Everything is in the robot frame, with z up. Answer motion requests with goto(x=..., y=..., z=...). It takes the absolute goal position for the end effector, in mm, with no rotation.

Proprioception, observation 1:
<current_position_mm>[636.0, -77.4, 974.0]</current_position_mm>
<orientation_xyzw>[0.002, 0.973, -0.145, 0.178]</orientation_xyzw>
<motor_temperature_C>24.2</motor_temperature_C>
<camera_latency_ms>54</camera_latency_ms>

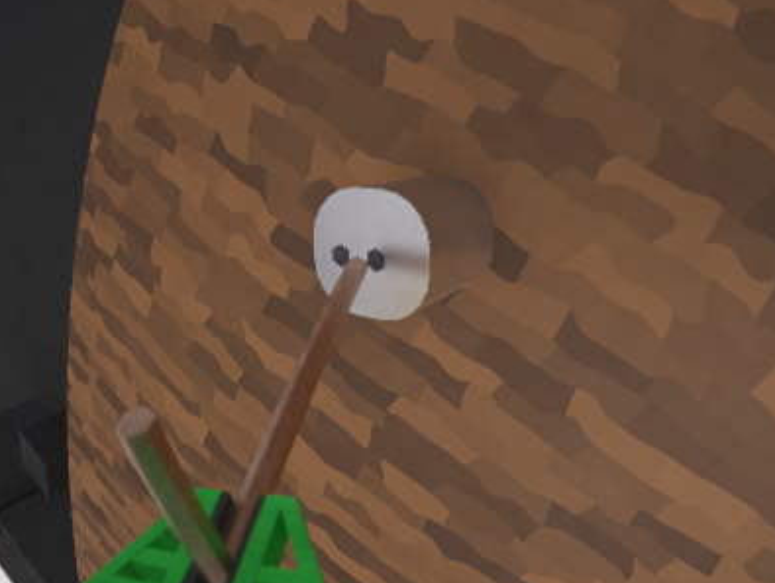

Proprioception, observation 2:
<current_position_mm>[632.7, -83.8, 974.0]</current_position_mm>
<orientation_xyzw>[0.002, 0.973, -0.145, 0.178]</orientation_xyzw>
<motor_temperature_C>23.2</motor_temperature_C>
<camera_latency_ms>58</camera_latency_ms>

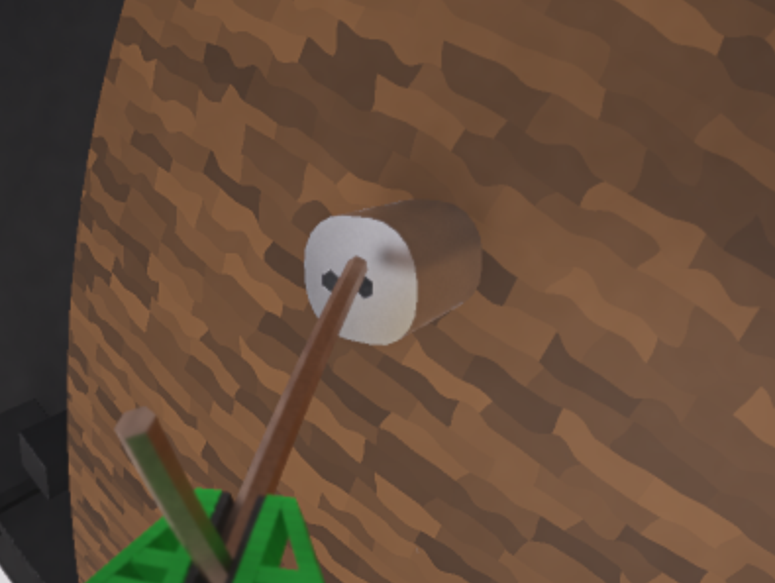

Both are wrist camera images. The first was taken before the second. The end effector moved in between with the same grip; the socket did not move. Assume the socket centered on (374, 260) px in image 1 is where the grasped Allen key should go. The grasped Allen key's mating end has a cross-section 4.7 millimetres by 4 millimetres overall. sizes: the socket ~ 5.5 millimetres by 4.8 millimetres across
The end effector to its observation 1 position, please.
goto(x=636.0, y=-77.4, z=974.0)
